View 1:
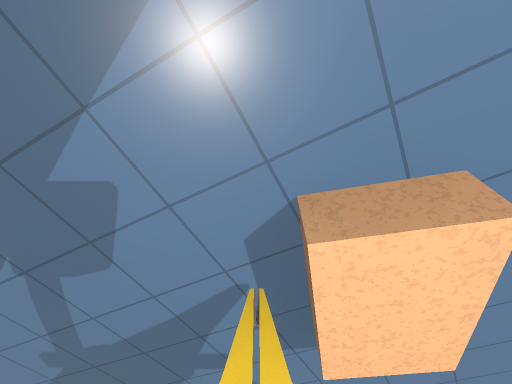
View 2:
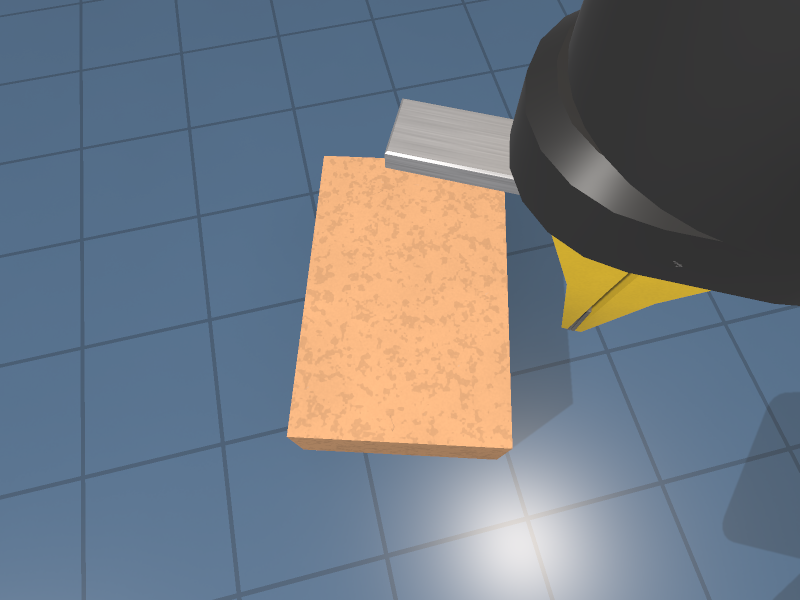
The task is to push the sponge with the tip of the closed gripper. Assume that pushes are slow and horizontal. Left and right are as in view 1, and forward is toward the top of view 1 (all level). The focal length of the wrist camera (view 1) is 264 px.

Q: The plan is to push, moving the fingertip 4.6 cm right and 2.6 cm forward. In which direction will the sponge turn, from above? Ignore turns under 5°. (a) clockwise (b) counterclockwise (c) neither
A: a

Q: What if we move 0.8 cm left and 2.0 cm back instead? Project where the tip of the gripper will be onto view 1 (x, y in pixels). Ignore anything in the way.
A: (242, 313)

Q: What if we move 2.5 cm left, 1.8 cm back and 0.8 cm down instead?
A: (212, 298)

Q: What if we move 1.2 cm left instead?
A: (232, 290)

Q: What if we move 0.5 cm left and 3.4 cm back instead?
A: (248, 326)
